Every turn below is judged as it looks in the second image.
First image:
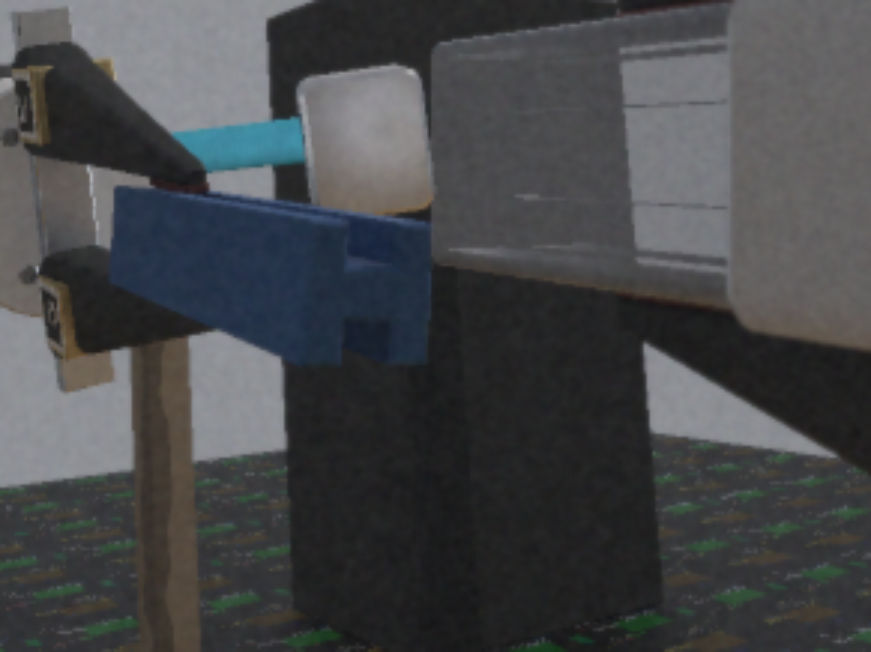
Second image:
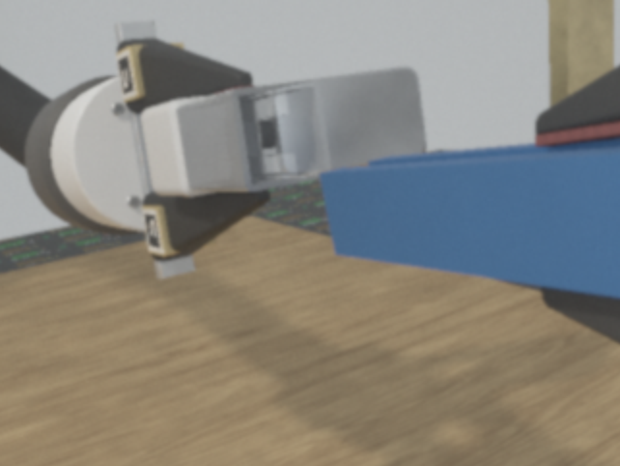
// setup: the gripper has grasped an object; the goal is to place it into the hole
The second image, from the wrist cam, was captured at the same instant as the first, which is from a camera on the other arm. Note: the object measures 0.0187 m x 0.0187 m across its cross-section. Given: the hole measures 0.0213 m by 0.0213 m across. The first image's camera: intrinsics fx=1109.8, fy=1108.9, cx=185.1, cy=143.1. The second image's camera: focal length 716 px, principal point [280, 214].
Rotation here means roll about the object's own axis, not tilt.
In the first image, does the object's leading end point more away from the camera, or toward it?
toward
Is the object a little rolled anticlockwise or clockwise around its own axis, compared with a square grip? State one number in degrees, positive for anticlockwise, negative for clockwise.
12
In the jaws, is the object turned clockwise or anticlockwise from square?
anticlockwise
